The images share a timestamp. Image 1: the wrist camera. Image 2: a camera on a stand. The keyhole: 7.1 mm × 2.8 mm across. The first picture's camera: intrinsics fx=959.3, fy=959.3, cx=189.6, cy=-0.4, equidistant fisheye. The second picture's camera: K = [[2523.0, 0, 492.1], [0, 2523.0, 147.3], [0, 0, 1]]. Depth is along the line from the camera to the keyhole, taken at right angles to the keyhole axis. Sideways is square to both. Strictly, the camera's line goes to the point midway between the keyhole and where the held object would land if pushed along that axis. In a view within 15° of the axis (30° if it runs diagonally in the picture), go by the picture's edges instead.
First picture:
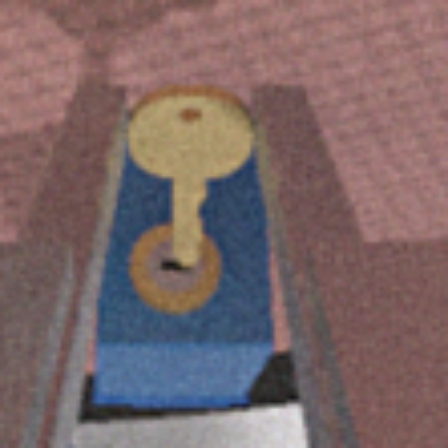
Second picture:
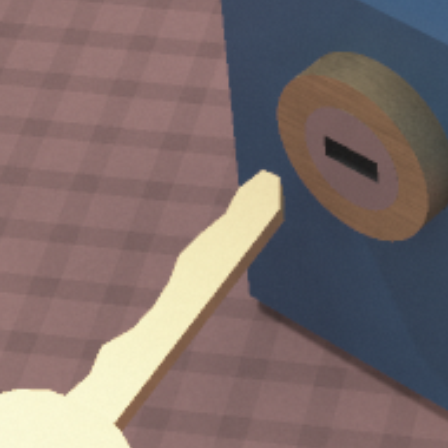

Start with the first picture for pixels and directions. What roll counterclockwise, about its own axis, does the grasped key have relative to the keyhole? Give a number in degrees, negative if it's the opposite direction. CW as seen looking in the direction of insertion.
-1
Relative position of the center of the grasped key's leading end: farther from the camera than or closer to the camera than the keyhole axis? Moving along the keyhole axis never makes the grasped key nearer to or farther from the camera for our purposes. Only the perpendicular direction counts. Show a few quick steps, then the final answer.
The first picture: tip at x=190, y=262, keyhole at x=175, y=265
The second picture: tip at x=273, y=179, keyhole at x=351, y=159
Let g be the gap along the axis, d the offset away from the first picture's camera, and s the offset to the right in the first picture
s ≈ 3.0 mm
In the first picture it looks 1.3 mm out along the axis: 0.32 g + 0.95 d - 0.02 s = 1.3
In the second picture it looks 7.3 mm out along the axis: 0.84 g + 0.49 d + 0.24 s = 7.3
Solving: g = 8.7 mm, d = -1.5 mm
Final answer: closer
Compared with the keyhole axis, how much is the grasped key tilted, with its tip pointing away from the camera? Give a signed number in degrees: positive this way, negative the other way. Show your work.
Tip at x=190, y=262
50 mm back along its center line: x=190, y=99
If it were straight, that would be at x=211, y=164
The difference has a component of 65.0 px farther from the camera
At about 5.23 px/mm, that's 65.0 / 5.23 = 12.4 mm
Its rear end leans asin(12.4 / 50) = 14° that way, so its tip points closer to the camera
Final answer: -14
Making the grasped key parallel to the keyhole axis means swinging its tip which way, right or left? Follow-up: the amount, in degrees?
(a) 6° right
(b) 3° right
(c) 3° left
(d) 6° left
d
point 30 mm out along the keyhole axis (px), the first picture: x=184, y=216
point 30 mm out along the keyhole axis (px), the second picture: x=147, y=327
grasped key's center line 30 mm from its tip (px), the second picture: x=91, y=413
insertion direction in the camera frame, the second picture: [0.61, -0.53, 0.59]
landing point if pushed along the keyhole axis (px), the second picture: x=331, y=132
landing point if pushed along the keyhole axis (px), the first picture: x=187, y=274
